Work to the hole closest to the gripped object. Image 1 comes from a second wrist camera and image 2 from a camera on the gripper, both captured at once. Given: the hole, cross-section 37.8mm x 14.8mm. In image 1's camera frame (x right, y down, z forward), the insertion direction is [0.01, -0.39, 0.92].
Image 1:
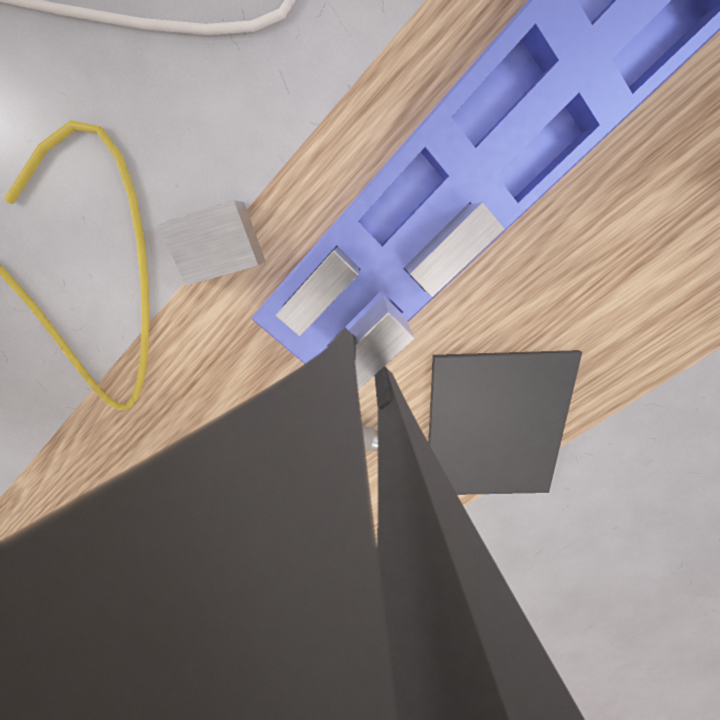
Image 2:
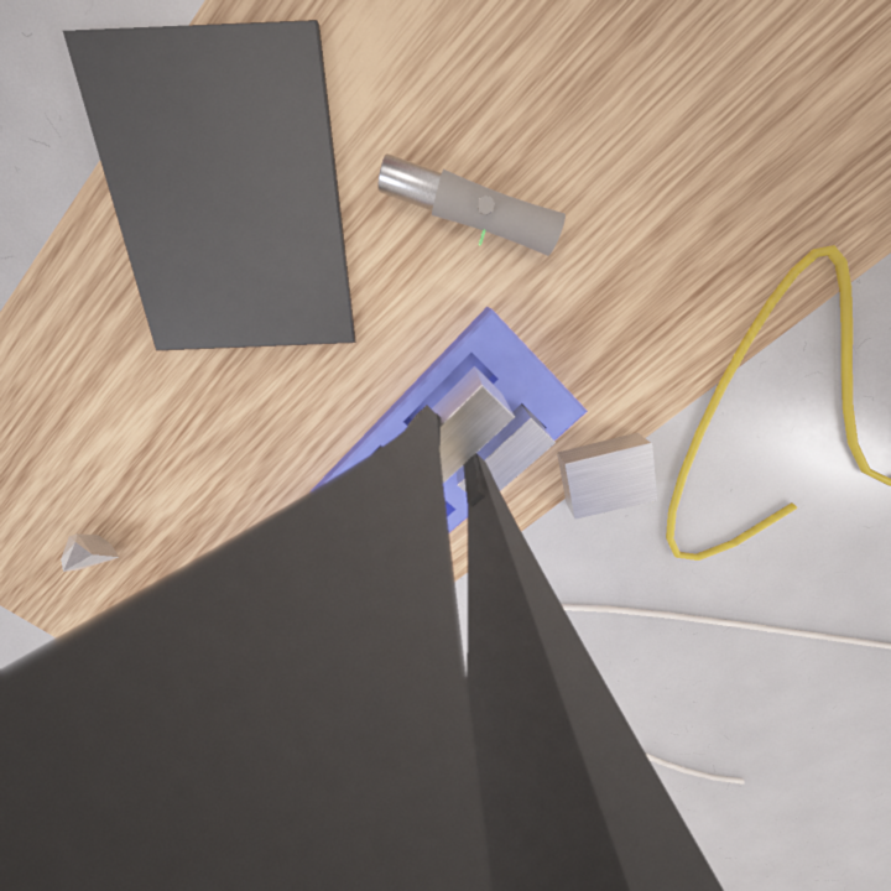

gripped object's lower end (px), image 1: (364, 335)
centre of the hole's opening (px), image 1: (364, 329)
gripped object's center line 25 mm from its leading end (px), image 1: (364, 357)
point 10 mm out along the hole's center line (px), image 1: (364, 335)
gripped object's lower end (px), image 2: (450, 416)
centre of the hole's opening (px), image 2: (449, 400)
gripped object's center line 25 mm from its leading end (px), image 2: (452, 441)
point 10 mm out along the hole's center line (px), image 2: (450, 408)
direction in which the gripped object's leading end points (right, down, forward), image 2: [-0.01, -0.36, 0.93]
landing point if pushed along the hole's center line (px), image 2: (449, 404)
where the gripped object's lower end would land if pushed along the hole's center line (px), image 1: (364, 326)
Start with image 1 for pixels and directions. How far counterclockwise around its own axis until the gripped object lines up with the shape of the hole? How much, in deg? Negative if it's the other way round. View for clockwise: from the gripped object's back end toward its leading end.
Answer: 0
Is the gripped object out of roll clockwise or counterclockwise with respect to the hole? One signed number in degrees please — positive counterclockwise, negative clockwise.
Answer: 0
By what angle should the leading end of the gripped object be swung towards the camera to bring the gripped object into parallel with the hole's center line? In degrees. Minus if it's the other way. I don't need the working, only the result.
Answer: 0
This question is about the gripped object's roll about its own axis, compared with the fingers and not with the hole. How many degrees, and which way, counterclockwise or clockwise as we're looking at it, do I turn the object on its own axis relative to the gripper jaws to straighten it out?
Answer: 2 degrees clockwise
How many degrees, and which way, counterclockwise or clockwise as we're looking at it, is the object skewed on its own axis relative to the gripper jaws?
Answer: 2 degrees counterclockwise
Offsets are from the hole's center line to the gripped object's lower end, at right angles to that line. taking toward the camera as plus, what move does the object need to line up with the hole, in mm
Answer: -1.6 mm
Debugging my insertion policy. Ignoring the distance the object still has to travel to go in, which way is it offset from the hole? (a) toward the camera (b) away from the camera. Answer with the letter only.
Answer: a
